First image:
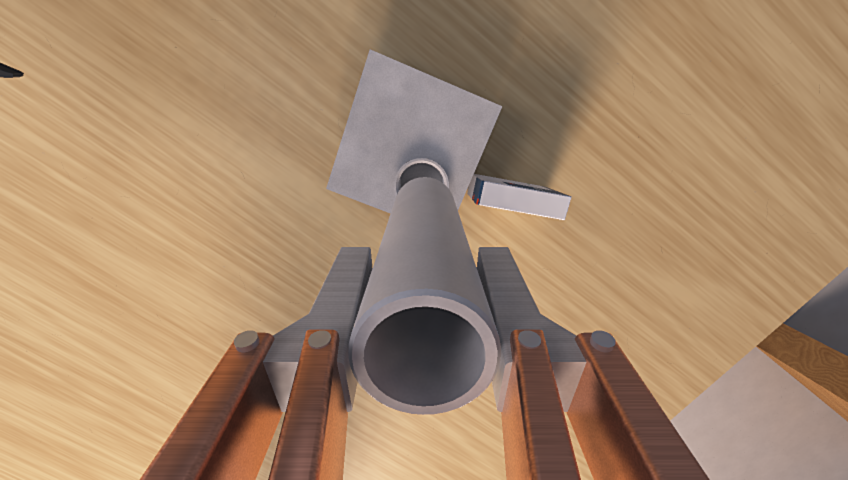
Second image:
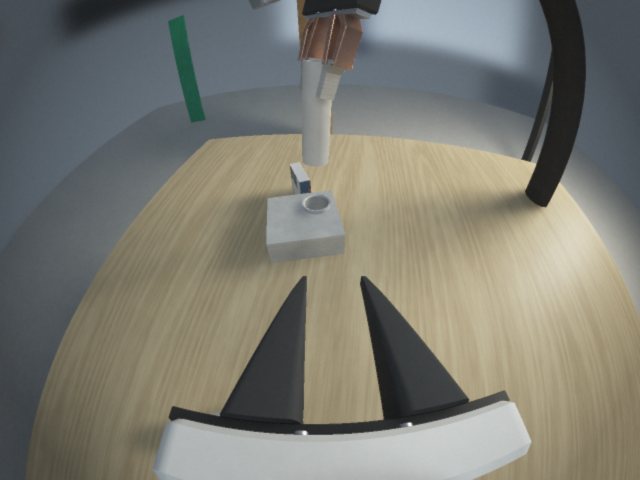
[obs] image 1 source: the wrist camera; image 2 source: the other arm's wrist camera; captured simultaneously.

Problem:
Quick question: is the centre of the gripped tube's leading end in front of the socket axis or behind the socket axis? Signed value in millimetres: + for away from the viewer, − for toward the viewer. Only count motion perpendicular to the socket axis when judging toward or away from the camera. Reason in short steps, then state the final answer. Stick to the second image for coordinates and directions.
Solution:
Tip at x=315, y=160, socket at x=316, y=202
Gap along the axis ≈ 63.7 mm
Pushed straight in, it lands at x=317, y=200
Its miss has a component of 1.4 px away from the viewer
Scale that way ≈ 0.43 px/mm
Offset = 1.4 / 0.43 = 3.3 mm
Answer: +3.3

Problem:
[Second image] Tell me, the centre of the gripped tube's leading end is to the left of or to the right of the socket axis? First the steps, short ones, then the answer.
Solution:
Tip at x=315, y=160, socket at x=316, y=202
Gap along the axis ≈ 63.7 mm
Pushed straight in, it lands at x=317, y=200
Its miss has a component of 1.3 px to the right
Scale that way ≈ 0.71 px/mm
Offset = 1.3 / 0.71 = 1.8 mm
Answer: Right

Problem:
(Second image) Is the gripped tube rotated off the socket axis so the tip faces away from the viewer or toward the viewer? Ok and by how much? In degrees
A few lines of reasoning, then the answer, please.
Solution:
If it were straight, the gripped tube would be seen about 62° from end-on
It's seen about 64° from end-on
Its back end leans 64 - 62 = 2° away from the viewer, so its tip points toward the viewer
Answer: Toward, 2°
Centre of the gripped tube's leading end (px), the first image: x=424, y=207
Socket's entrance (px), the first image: x=421, y=186
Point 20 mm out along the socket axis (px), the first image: x=421, y=190
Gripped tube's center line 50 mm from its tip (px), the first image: x=424, y=239
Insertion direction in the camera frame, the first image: [0.00, -0.28, 0.96]
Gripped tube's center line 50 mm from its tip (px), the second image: x=316, y=123
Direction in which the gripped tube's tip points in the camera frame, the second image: [-0.03, 0.71, 0.70]
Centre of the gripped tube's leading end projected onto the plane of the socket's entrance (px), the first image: x=424, y=191

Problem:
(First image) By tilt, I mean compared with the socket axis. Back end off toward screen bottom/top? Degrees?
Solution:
Toward screen bottom, 5°

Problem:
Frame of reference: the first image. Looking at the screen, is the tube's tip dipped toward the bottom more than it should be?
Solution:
No

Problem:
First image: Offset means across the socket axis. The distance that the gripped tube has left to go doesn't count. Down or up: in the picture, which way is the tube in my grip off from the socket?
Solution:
down

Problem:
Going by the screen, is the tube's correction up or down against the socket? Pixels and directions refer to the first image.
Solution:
The correction is up on the screen.
